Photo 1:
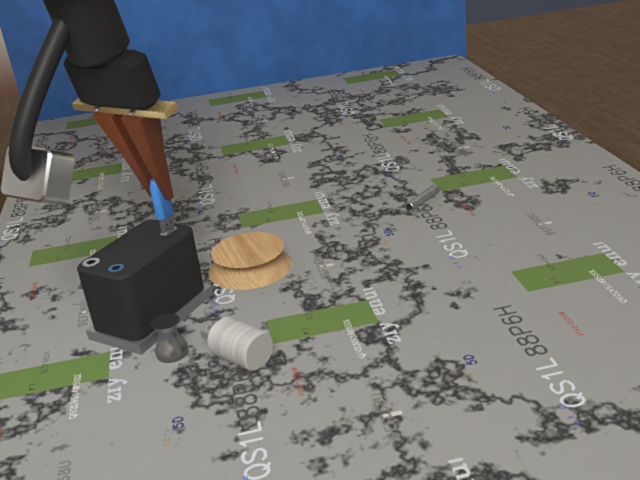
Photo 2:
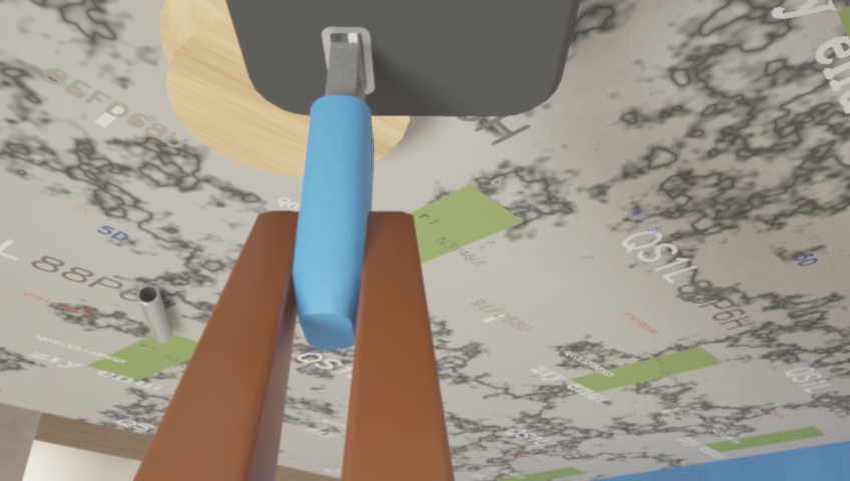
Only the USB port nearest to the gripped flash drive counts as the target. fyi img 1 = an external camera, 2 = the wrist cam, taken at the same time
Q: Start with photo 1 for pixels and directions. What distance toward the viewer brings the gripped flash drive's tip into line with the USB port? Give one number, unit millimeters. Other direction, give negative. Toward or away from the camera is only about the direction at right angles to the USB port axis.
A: 0.0
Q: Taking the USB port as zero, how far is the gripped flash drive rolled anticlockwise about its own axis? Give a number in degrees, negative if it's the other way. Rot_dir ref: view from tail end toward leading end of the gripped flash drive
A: 0.0
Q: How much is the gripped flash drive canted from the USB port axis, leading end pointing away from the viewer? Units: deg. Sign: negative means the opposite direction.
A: -0.1
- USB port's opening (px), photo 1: (168, 230)
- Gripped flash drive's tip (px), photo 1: (168, 229)
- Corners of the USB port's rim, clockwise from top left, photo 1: (161, 233), (171, 227), (175, 228), (166, 234)
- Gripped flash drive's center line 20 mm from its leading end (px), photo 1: (163, 207)
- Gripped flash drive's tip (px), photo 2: (348, 69)
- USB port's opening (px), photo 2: (349, 62)
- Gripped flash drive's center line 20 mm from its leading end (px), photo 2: (340, 171)
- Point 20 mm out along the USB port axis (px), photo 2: (341, 163)
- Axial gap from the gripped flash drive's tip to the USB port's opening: 1.5 mm
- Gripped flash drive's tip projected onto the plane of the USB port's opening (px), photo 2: (349, 62)
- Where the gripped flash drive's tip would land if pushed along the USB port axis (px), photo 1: (168, 230)
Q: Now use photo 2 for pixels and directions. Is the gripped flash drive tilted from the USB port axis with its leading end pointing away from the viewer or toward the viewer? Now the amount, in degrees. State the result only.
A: 0.1 degrees toward
